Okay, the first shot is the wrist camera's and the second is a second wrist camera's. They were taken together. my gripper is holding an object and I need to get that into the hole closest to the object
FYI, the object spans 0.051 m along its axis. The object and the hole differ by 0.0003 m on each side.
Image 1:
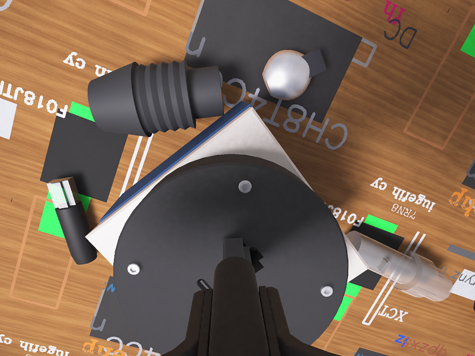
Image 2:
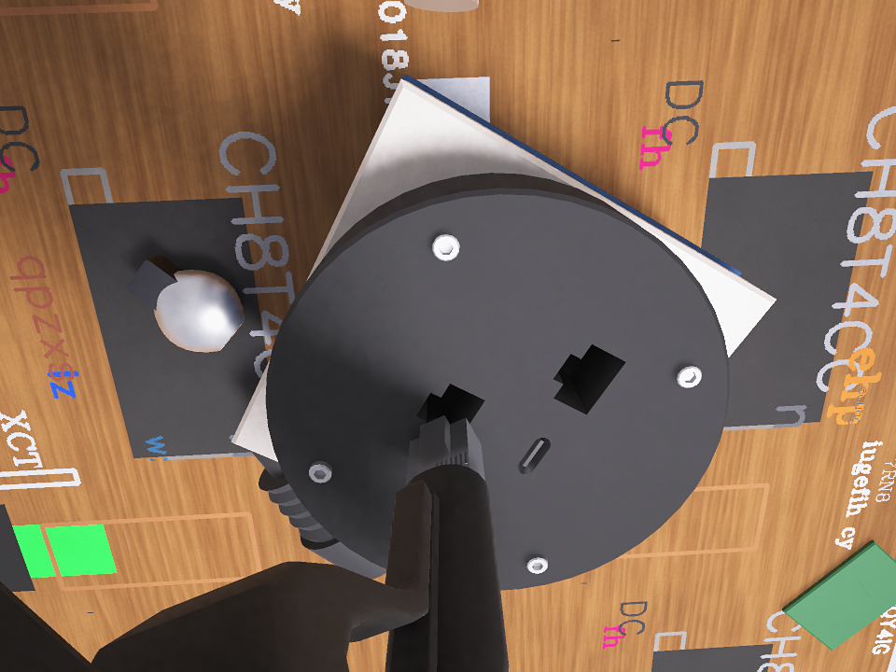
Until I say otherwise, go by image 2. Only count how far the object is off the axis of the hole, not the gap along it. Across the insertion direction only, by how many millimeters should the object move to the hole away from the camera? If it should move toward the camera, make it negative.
-5.2 mm
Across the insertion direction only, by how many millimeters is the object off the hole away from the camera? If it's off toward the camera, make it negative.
+5.2 mm
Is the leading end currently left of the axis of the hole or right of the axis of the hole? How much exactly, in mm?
Left, 1.1 mm
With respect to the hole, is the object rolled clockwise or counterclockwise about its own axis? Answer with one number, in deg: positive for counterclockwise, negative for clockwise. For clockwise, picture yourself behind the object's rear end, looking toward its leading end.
-35
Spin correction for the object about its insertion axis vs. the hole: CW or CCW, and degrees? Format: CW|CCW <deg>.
CCW 35
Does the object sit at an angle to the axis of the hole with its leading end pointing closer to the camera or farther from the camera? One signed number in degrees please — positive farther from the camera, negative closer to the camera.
0
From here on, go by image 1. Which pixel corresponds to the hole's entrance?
(245, 260)
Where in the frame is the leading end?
(233, 253)
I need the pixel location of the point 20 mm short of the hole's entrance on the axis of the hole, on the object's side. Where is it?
(250, 295)
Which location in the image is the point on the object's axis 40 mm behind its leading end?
(238, 339)
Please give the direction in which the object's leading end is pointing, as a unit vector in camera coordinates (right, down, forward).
[-0.03, -0.22, 0.97]
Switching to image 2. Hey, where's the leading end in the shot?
(445, 442)
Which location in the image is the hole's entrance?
(451, 417)
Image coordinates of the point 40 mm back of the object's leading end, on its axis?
(446, 632)
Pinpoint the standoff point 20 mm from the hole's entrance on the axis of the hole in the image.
(453, 488)
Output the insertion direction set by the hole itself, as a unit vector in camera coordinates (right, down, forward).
[0.00, -0.39, 0.92]
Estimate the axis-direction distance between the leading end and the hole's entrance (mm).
0.2 mm
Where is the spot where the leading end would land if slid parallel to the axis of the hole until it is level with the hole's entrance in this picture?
(445, 441)
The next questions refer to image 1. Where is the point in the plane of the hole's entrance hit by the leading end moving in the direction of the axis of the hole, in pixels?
(233, 252)
